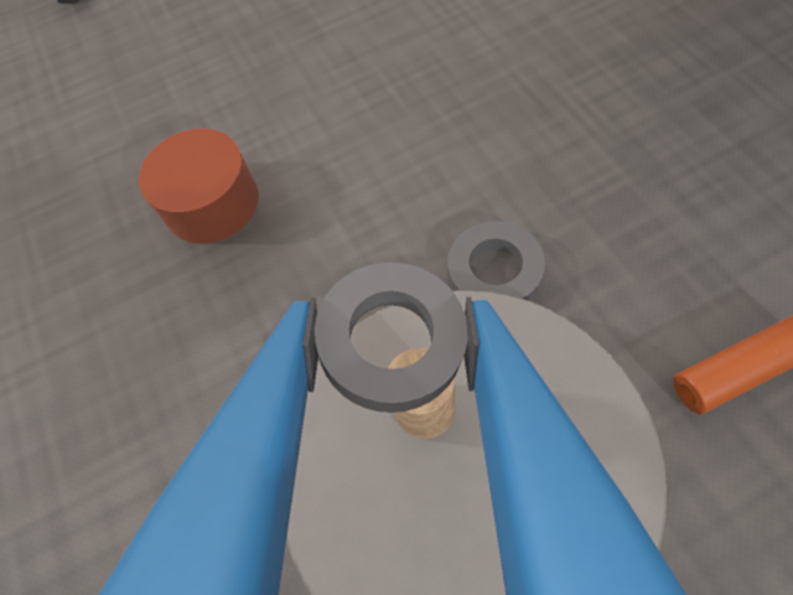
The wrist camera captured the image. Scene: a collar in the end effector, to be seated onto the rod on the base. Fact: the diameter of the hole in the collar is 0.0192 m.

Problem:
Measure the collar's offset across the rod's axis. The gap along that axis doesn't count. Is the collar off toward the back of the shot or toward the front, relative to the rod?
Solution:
Toward the back

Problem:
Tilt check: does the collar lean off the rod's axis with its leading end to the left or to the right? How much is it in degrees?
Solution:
Left, 7 degrees

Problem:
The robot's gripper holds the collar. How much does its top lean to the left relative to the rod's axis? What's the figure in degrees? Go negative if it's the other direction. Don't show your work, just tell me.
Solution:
-7

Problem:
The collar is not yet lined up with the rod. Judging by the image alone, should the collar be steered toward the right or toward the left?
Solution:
Toward the right

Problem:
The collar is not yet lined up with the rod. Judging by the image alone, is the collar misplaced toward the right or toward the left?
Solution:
Toward the left
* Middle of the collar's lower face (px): [390, 341]
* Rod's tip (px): [418, 377]
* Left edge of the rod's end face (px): [392, 384]
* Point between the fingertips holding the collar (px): [391, 320]
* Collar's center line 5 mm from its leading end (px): [391, 333]
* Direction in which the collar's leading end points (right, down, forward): [-0.03, 0.45, 0.89]
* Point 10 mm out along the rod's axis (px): [416, 364]
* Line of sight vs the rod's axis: 19 degrees
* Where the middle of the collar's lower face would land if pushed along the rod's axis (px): [397, 365]
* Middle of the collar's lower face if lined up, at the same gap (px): [414, 355]
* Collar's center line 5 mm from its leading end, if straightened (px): [388, 333]
